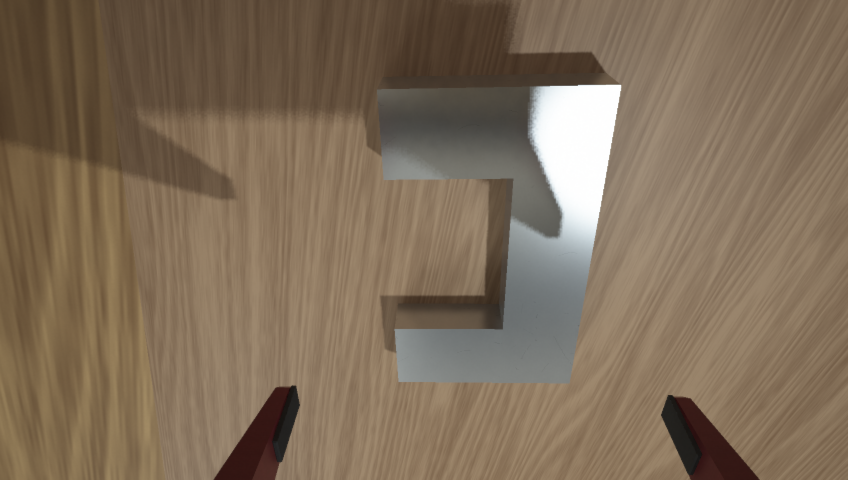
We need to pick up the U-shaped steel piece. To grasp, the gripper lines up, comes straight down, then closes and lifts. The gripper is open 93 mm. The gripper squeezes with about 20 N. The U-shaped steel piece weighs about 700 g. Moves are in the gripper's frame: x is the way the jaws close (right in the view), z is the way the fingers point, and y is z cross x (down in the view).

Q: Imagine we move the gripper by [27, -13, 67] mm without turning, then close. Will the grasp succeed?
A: Yes
